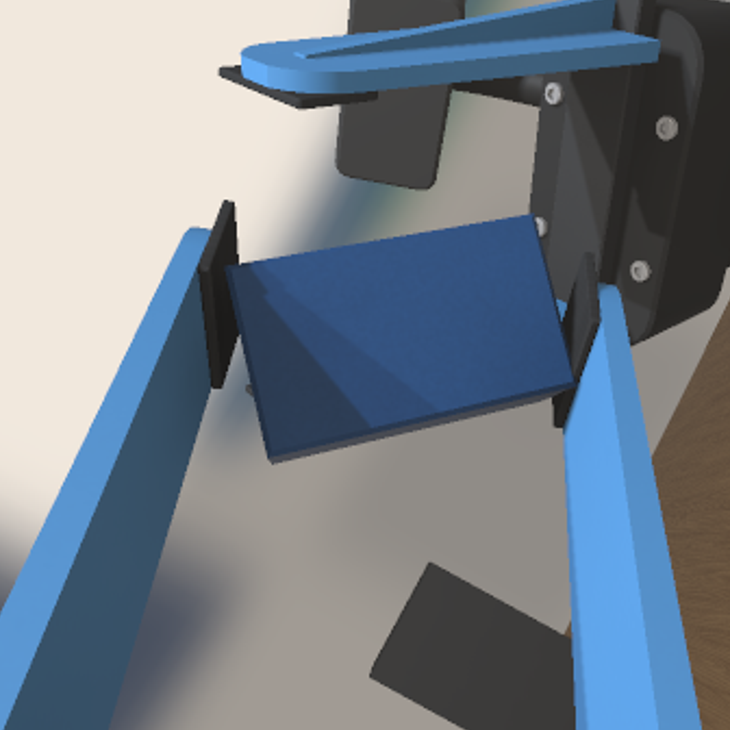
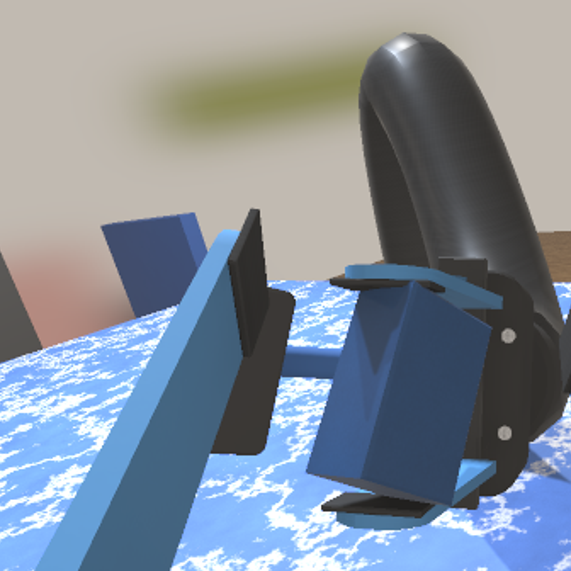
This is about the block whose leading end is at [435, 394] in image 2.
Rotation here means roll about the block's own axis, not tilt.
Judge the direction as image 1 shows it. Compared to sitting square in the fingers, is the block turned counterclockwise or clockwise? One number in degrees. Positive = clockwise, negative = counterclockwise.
-20

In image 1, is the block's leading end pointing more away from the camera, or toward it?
Away
